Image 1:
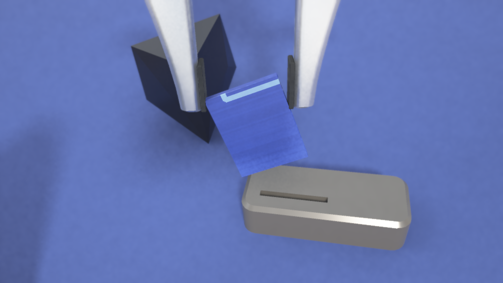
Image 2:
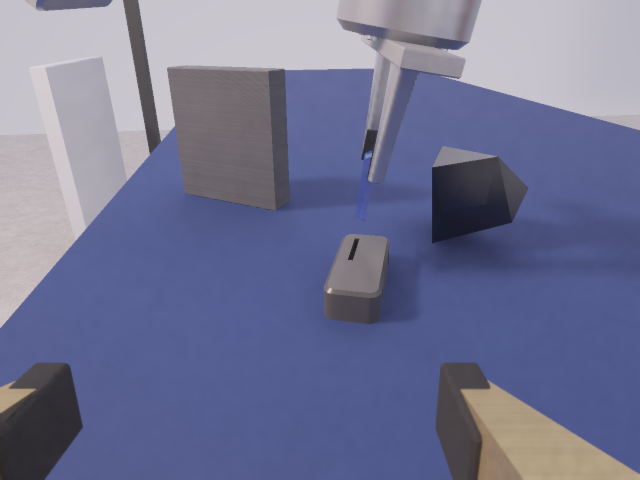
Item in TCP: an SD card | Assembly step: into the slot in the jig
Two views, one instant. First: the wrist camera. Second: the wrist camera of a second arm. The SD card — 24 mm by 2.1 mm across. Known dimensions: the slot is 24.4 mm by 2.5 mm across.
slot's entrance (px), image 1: [293, 196]
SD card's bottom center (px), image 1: [274, 165]
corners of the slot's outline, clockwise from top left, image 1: [260, 190], [327, 197], [327, 202], [259, 195]
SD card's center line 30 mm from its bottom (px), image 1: [242, 92]
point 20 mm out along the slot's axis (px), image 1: [293, 156]
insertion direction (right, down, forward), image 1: [0.06, 0.75, 0.66]
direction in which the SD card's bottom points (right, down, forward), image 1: [0.36, 0.79, 0.50]
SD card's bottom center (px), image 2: [359, 218]
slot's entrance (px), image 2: [353, 248]
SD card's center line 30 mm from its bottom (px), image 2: [369, 156]
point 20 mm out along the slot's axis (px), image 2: [355, 210]
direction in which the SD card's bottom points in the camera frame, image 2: [-0.14, 0.98, 0.14]
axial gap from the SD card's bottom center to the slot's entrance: 1.32 cm
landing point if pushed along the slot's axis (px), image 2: [358, 243]
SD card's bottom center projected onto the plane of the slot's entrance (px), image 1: [275, 191]
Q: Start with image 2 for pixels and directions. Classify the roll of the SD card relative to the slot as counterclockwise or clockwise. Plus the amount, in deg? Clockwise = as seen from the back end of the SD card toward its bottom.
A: counterclockwise, 13°
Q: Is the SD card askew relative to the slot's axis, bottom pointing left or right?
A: left
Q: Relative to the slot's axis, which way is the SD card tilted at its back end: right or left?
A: right
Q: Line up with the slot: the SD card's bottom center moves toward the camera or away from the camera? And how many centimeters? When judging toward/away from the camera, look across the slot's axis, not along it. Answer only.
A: toward, 0.66 cm
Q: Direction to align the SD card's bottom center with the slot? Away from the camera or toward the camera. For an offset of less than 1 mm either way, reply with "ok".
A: toward
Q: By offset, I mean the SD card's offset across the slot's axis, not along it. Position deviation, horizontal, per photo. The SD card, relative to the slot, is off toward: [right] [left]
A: Right
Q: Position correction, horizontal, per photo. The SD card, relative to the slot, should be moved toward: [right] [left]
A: Left
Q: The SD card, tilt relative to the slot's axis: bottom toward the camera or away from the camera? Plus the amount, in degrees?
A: toward, 19°
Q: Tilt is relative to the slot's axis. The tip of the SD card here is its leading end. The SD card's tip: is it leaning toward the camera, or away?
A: toward
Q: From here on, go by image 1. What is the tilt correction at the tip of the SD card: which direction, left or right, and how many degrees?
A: Left, 18°
